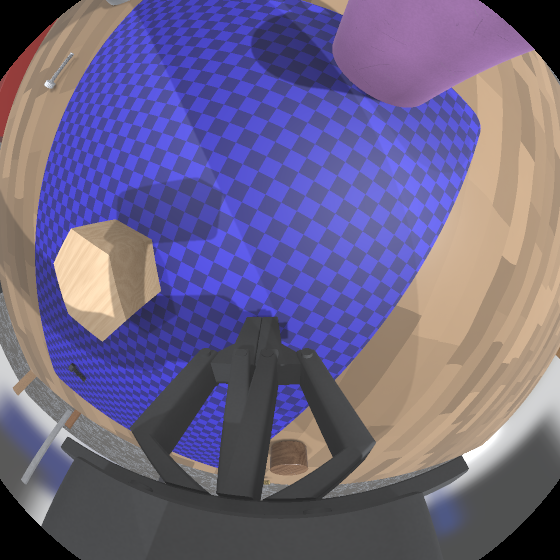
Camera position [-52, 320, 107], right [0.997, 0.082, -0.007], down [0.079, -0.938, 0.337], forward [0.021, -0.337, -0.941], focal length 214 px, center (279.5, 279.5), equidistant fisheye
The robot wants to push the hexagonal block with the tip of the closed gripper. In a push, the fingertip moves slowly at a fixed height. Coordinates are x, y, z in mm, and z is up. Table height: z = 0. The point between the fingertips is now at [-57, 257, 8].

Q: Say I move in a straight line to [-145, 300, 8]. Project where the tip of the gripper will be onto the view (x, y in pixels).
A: [117, 241]

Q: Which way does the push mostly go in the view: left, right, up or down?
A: left

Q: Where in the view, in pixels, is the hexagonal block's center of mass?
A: [105, 277]

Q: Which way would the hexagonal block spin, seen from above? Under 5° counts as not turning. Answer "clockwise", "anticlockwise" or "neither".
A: anticlockwise
